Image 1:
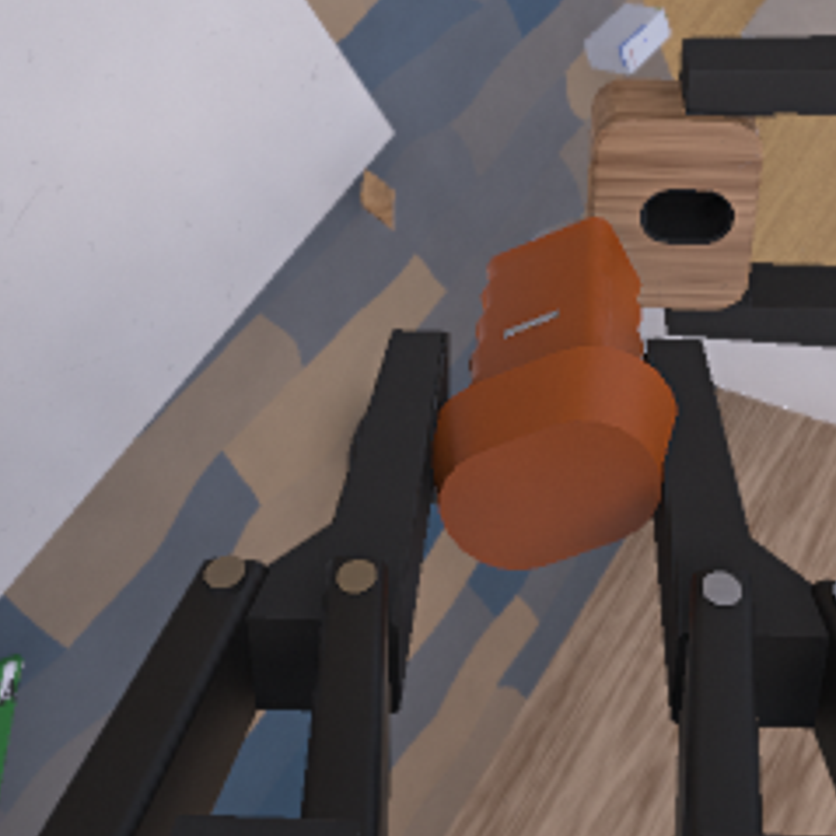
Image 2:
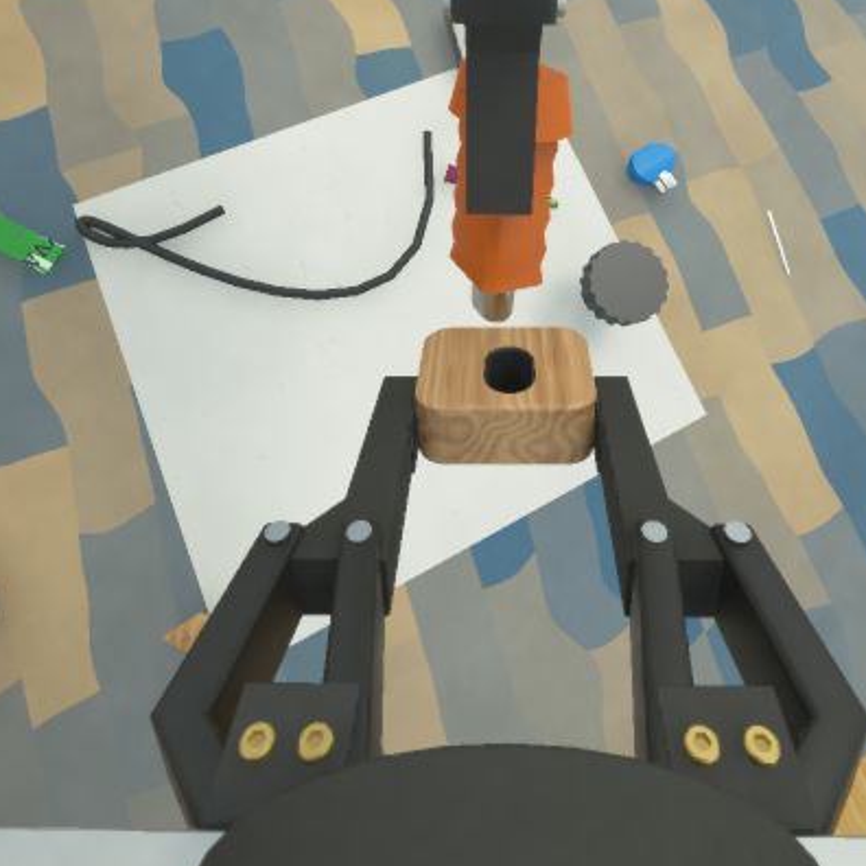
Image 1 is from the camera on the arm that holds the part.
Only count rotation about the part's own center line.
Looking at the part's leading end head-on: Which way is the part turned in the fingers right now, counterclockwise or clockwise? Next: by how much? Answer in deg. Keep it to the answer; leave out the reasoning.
Clockwise, 28°

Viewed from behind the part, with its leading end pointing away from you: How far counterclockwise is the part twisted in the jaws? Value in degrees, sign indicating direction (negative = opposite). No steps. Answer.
28

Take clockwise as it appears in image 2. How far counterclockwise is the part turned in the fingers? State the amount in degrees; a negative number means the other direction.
28

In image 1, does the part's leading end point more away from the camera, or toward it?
Away
